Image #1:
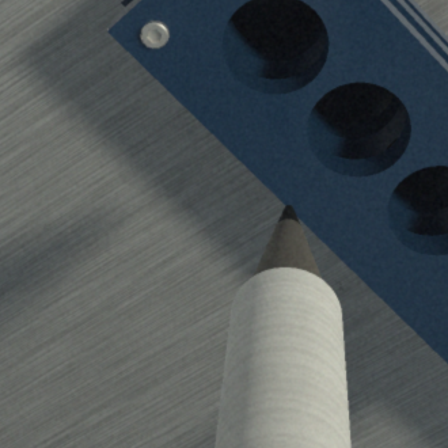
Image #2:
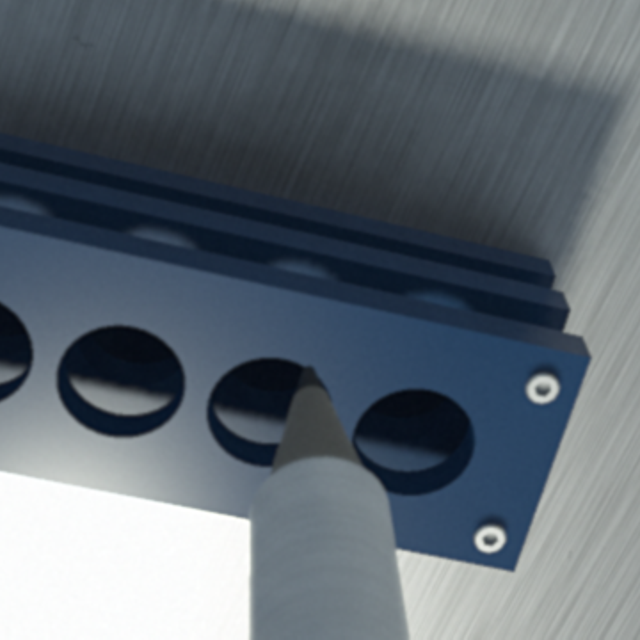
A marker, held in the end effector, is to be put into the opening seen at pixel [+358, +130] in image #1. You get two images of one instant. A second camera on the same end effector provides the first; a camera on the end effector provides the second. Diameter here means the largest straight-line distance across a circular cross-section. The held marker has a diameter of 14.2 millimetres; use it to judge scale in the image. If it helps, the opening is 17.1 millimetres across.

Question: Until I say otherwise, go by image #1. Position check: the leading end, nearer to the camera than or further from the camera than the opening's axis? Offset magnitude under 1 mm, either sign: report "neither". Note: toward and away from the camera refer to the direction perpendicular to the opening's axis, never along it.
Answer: Further

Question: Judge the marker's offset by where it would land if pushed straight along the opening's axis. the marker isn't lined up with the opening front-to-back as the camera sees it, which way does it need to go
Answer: forward, toward the camera

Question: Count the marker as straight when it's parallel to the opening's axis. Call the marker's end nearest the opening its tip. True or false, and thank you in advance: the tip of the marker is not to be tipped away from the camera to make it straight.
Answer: True

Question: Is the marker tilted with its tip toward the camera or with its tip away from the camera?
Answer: It's tilted 2.5° with its tip away from the camera.

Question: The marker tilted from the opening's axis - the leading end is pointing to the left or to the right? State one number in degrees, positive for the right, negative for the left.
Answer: +1.0
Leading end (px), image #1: [288, 208]
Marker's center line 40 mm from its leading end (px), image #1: [284, 371]
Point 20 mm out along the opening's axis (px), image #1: [369, 190]
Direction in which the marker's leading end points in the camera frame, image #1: [0.05, -0.26, 0.96]
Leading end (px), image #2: [309, 370]
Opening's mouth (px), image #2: [269, 413]
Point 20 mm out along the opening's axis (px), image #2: [264, 500]
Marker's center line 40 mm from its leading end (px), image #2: [325, 590]
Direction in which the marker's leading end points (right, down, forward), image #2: [-0.10, -0.35, 0.93]
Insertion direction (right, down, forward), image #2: [-0.06, -0.33, 0.94]
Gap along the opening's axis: 11.7 mm
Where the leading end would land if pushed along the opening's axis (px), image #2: [309, 327]
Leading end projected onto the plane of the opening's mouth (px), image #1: [288, 172]

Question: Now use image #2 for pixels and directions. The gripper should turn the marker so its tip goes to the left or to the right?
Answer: So the tip goes to the right.

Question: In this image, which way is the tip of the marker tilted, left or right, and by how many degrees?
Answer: Left, 2.4 degrees
